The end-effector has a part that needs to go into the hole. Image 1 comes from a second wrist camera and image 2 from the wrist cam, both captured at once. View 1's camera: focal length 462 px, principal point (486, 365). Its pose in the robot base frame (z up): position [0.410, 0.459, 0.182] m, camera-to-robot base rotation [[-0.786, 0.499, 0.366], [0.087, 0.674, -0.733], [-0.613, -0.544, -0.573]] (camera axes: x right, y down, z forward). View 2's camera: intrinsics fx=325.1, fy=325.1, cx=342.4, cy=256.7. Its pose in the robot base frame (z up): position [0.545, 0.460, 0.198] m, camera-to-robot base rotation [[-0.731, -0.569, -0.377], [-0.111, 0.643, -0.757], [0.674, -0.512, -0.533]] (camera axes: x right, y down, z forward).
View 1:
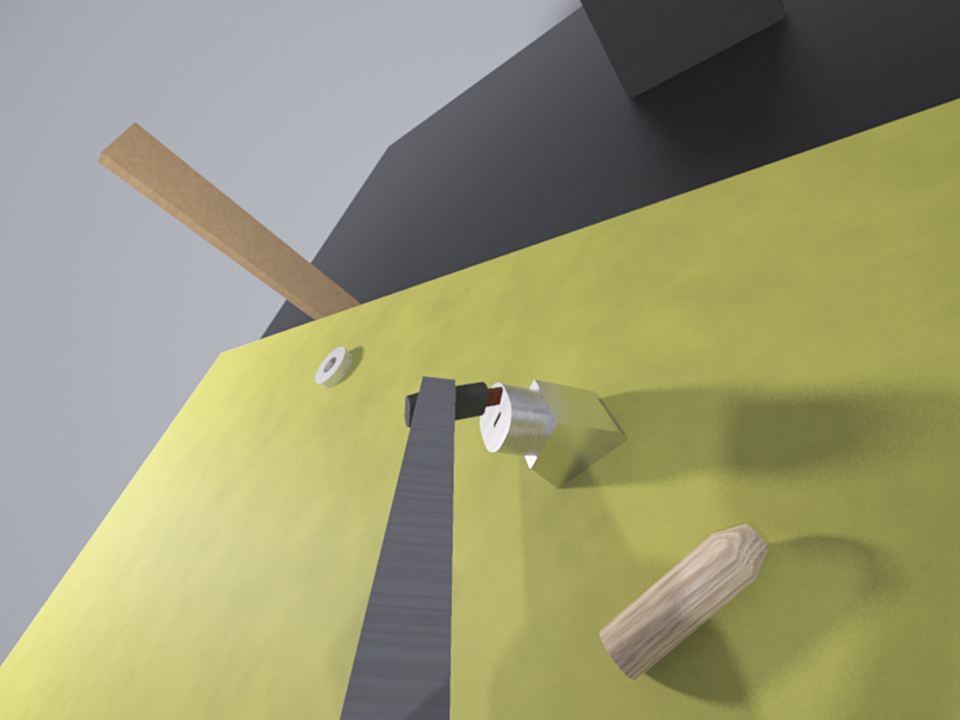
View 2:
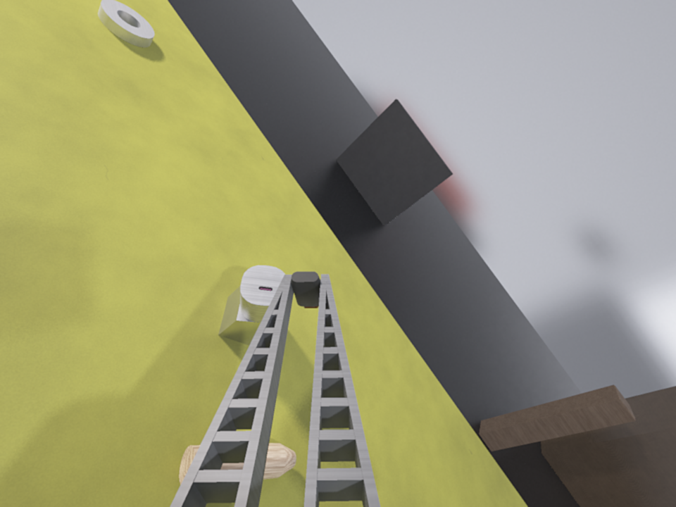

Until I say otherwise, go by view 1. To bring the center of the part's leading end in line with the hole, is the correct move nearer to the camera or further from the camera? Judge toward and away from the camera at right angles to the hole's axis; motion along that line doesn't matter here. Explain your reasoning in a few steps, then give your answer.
View 1: leading end at (500, 395), hole at (497, 419)
View 2: leading end at (311, 306), hole at (265, 288)
Let g be the gap along the axis, d the offset away from view 1's camera, and s the offset downward in view 1
s ≈ -9.6 mm
In view 1 it looks 0.0 mm out along the axis: 0.9 g + 0.44 d + 0.01 s = 0.0
In view 2 it looks 25.7 mm across the axis (right is positive): -0.56 d - 0.83 s = 25.7
Solving: g = 15.6 mm, d = -31.7 mm
Final answer: Further

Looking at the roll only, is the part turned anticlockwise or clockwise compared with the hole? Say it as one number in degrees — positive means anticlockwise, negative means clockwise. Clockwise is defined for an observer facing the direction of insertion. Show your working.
Across its leading end, its midline runs from (498, 404) to (502, 386)
Matched to the hole, that would run from (498, 404) to (502, 387)
So it's rolled about 0°
Final answer: 0

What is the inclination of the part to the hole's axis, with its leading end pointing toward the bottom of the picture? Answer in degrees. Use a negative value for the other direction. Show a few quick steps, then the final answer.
Leading end at (500, 395)
30 mm back along its center line: (422, 409)
If it were straight, that would be at (423, 382)
The difference has a component of 26.6 px toward the bottom of the picture
At about 2.93 px/mm, that's 26.6 / 2.93 = 9.1 mm
Its tail end leans asin(9.1 / 30) = 18° that way, so its leading end points toward the top of the picture
Final answer: -18
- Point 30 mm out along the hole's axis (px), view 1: (433, 409)
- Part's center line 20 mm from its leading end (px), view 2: (307, 291)
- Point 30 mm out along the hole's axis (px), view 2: (269, 256)
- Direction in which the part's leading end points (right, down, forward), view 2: [0.00, 0.52, 0.85]
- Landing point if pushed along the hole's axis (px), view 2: (306, 320)
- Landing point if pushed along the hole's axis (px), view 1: (536, 401)

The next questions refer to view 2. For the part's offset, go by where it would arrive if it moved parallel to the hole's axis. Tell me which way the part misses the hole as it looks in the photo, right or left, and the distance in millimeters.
Right, 27.9 millimeters

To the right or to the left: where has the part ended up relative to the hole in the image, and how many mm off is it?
To the right, 27.9 mm
